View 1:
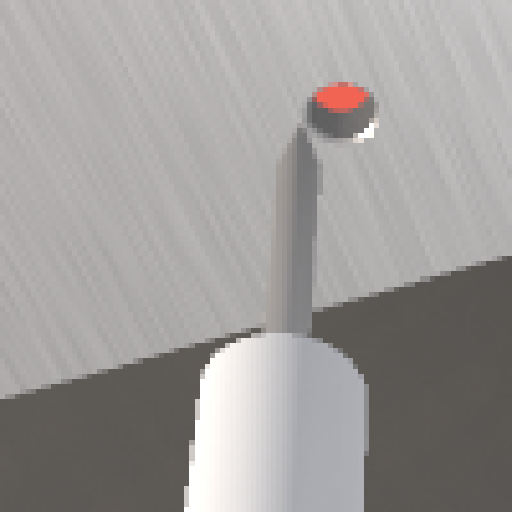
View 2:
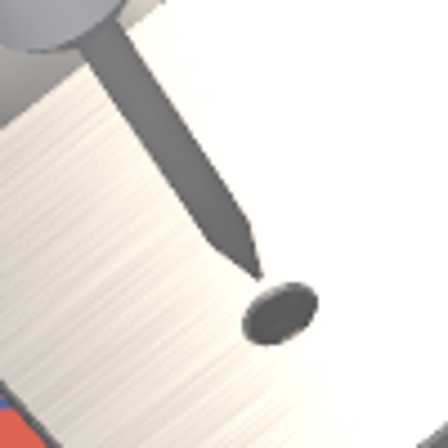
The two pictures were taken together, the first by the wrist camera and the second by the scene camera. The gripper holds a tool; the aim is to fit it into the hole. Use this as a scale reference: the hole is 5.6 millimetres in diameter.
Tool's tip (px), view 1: (301, 126)
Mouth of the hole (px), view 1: (341, 114)
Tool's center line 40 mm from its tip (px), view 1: (274, 509)
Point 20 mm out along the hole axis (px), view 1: (347, 267)
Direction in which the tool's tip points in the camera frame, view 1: [0.06, -0.56, 0.82]
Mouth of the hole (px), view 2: (279, 314)
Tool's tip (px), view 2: (260, 278)
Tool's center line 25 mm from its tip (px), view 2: (100, 38)
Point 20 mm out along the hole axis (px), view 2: (174, 125)
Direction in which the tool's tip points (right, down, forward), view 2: [0.47, 0.52, 0.71]
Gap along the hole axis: 1 mm
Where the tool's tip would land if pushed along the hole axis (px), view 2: (265, 288)
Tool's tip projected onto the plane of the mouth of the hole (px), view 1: (301, 119)
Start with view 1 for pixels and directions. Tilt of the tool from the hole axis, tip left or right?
Right
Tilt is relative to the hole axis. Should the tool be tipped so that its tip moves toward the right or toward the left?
Its tip should move toward the left.
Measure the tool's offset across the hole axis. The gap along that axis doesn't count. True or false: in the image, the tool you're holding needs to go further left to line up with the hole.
False
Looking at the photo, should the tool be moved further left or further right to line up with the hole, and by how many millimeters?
Further right, 3 mm
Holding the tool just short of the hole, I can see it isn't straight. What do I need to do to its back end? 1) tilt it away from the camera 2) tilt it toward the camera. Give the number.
2
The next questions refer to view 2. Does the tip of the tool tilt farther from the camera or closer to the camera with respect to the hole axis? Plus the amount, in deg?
Closer, 3°
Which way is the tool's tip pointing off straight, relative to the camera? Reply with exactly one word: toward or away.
toward
